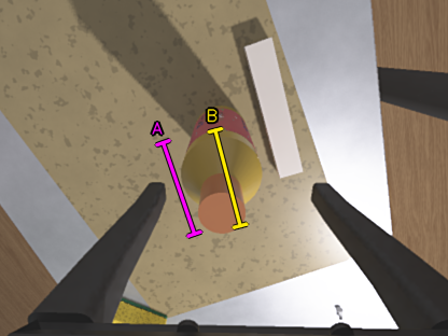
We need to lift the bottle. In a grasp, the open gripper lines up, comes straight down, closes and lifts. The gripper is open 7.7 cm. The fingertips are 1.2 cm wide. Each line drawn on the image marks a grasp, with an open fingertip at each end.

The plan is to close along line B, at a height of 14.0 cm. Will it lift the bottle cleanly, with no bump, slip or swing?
Yes
